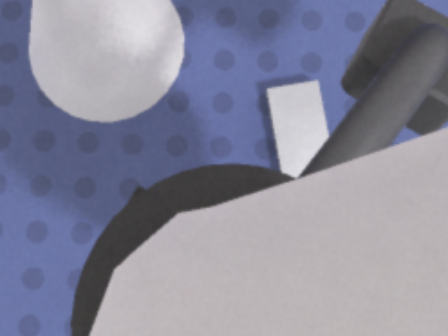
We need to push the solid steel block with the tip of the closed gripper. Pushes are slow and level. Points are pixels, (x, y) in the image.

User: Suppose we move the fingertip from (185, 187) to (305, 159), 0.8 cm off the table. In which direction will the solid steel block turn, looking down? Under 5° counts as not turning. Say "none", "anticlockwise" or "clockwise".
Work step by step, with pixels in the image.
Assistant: In the image, it goes mostly right.
The center of mass is at (300, 134).
The push's line passes below the center of mass.
Pushing right, below the center of mass, turns it counterclockwise.
Answer: anticlockwise
